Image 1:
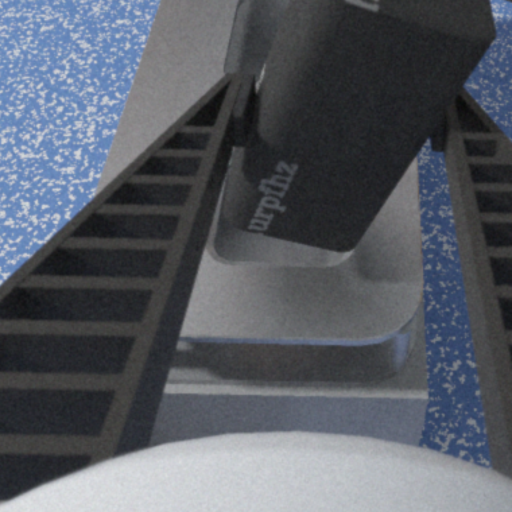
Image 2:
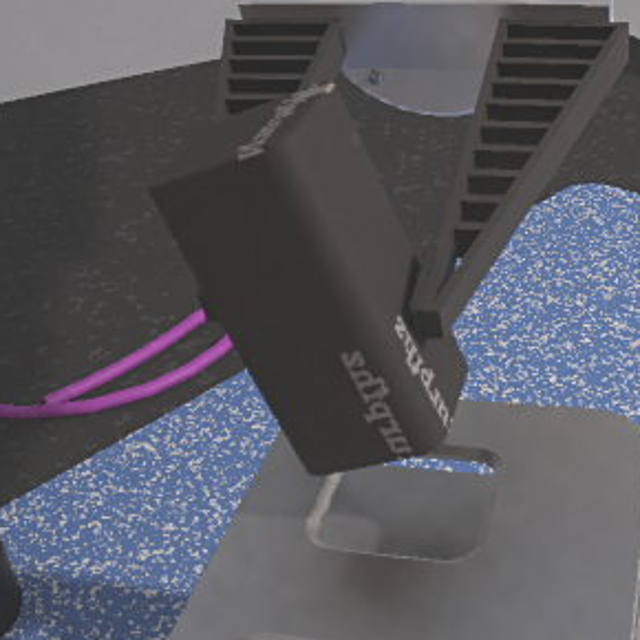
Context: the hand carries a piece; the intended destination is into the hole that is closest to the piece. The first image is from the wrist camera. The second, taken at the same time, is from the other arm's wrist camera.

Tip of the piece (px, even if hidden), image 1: (295, 186)
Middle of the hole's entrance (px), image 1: (284, 202)
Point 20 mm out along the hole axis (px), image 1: (280, 154)
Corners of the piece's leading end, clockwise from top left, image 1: (241, 122), (357, 153), (355, 255), (222, 225)
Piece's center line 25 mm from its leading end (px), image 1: (329, 120)
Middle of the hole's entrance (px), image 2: (407, 496)
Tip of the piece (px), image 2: (389, 419)
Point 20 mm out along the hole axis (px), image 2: (399, 422)
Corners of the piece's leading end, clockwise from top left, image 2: (346, 391), (470, 361), (441, 451), (305, 479)
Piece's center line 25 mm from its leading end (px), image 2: (339, 324)
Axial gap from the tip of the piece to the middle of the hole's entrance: 15.7 mm
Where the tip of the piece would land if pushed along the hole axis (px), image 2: (396, 476)
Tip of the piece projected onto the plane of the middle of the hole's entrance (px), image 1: (298, 223)

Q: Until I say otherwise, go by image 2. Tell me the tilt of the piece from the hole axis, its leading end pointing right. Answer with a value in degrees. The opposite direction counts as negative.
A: +19.5

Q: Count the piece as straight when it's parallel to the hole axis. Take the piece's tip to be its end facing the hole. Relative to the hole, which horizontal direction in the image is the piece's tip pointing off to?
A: Right

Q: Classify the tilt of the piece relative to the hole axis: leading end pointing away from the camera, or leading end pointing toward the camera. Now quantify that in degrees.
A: 5.1° toward

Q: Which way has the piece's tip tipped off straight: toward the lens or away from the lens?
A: Toward the lens, by 5.1°.

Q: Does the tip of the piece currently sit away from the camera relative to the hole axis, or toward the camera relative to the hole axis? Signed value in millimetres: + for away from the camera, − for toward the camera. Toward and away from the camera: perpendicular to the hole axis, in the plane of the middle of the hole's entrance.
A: +7.4

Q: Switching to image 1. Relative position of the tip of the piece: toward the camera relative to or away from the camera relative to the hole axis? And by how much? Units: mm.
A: 7.0 mm toward

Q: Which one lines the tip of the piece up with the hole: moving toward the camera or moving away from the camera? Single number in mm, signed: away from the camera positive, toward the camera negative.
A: +7.0

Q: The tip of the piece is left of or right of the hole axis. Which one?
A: Right

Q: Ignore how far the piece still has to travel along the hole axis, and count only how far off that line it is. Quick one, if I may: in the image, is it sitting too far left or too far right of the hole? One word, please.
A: right
